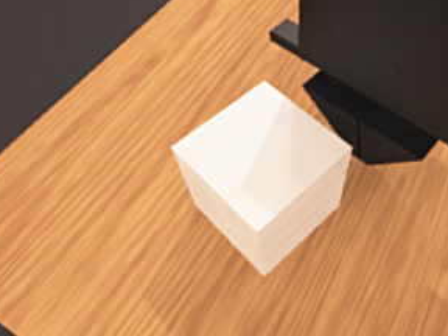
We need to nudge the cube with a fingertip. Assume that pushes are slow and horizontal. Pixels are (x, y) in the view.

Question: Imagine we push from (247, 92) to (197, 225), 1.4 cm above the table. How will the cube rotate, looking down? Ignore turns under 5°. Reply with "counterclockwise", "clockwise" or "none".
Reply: counterclockwise
